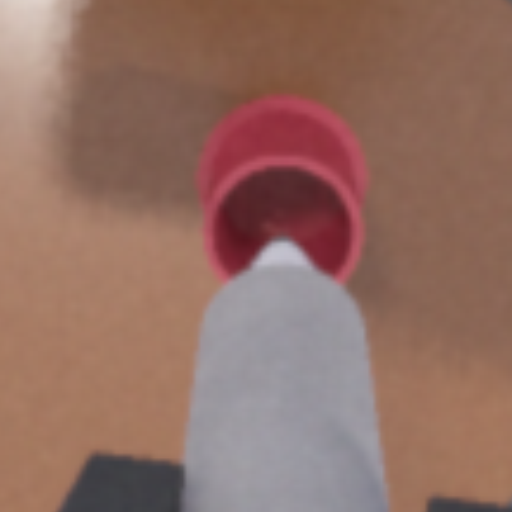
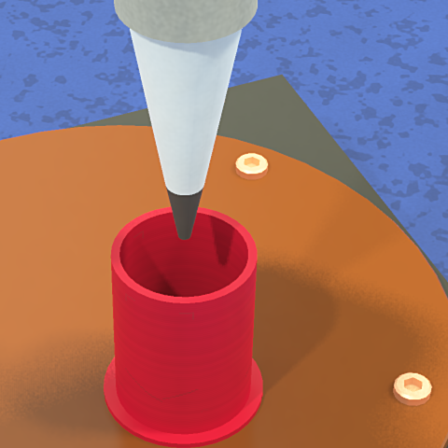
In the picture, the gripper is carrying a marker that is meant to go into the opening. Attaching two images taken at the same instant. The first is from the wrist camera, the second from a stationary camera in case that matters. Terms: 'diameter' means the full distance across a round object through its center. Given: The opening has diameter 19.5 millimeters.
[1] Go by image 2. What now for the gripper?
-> It's lined up and straight, so guide it straight in.
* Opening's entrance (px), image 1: x=282, y=233
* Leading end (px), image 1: x=282, y=240
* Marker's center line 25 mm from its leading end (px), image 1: x=282, y=299
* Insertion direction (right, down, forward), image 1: [-0.01, -0.38, 0.93]
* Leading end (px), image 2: x=184, y=235
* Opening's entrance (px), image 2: x=183, y=253
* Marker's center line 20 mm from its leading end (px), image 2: x=185, y=127
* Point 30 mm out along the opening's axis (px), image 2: x=184, y=88
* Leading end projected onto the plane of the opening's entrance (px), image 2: x=184, y=253
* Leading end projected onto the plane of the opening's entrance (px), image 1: x=282, y=233
